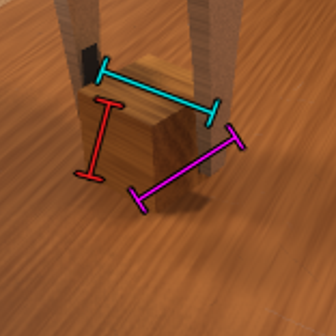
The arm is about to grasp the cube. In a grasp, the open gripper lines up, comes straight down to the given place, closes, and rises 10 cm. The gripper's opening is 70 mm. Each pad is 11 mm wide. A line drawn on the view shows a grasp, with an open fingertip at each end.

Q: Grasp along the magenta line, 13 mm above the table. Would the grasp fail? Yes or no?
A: No
